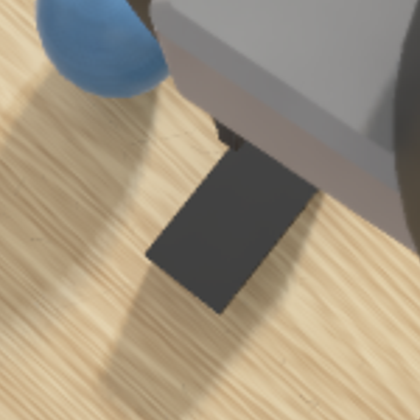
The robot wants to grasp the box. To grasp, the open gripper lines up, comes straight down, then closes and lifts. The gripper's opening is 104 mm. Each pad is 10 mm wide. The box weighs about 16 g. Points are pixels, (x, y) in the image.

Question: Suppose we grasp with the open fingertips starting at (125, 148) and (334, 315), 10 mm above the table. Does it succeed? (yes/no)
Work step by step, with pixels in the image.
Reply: Way in: clear.
The fingers overlap it by 15 mm from their tips.
Width at the pads: 34 mm
Once gripped, the pads press on it head-on.
Weight: about 16 g
Center of mass: (242, 211), 9 mm horizontally from the middle of where it's gripped
The pads can hold that.
Answer: yes
